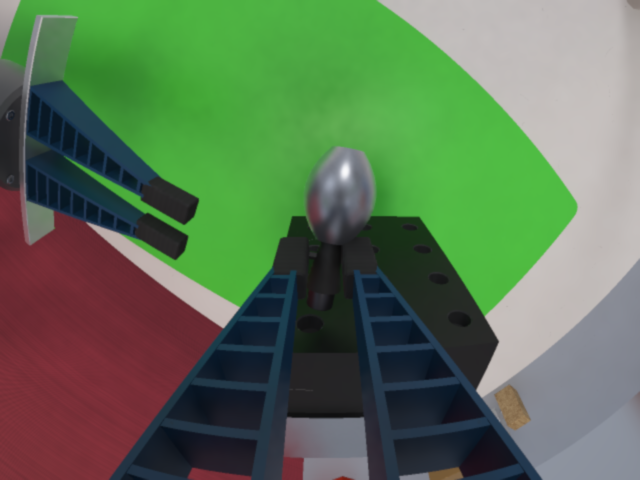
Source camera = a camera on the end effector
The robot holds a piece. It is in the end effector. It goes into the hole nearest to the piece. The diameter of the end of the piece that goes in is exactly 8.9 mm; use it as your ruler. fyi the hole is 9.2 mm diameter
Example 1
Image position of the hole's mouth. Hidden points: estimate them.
(309, 323)

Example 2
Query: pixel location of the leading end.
(319, 305)

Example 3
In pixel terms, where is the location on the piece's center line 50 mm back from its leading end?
(347, 154)

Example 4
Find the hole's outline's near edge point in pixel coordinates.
(309, 332)

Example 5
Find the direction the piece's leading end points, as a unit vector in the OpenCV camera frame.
[-0.17, 0.96, 0.22]

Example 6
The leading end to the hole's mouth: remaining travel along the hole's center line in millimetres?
8 mm

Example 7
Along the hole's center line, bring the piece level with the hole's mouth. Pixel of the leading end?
(319, 322)

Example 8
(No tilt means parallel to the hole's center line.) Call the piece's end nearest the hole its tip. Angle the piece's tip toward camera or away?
away

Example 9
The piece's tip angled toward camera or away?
toward

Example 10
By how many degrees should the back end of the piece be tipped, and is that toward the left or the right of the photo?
11°, toward the left.

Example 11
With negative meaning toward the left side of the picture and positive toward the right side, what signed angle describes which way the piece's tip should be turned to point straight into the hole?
+11°
